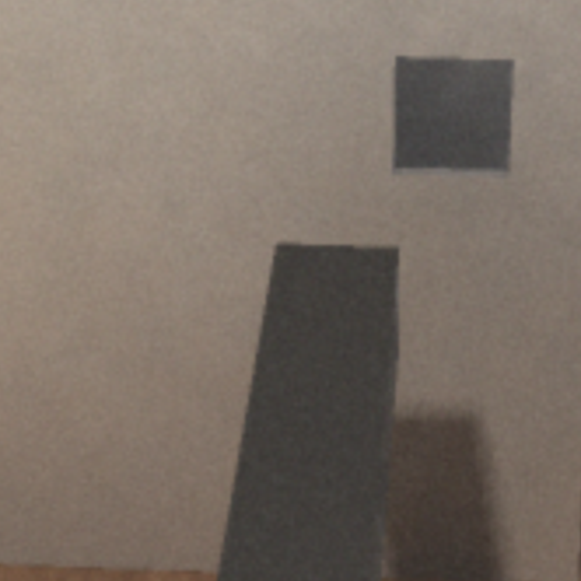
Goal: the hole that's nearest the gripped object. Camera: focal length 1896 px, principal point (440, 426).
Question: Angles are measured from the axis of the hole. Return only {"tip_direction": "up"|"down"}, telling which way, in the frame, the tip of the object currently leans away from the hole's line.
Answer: {"tip_direction": "up"}
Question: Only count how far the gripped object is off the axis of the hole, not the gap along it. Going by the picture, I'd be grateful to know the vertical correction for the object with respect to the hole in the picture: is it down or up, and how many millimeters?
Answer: Up, 10 mm
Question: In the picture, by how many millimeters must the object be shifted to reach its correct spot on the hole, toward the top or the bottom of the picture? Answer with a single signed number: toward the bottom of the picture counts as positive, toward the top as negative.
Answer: -10 mm
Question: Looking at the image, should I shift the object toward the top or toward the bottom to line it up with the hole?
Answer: Shift it toward the top of the image.
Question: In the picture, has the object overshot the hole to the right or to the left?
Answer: It has overshot to the left.
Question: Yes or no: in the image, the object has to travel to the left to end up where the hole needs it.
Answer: No
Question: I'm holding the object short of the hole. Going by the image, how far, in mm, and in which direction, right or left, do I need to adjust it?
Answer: 10 mm, right
